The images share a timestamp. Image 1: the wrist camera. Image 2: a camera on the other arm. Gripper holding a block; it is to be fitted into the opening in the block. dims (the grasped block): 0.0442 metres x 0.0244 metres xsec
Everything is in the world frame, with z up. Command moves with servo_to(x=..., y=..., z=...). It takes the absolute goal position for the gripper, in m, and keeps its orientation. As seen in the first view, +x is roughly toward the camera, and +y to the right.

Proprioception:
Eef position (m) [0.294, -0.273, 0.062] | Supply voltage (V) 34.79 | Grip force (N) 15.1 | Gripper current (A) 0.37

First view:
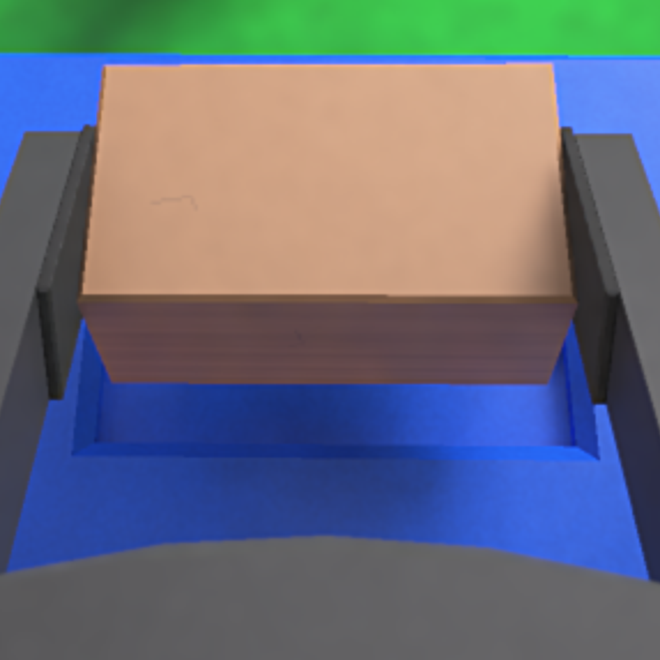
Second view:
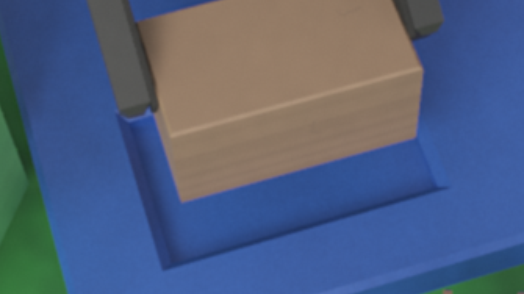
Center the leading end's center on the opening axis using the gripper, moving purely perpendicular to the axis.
servo_to(x=0.293, y=-0.272, z=0.062)
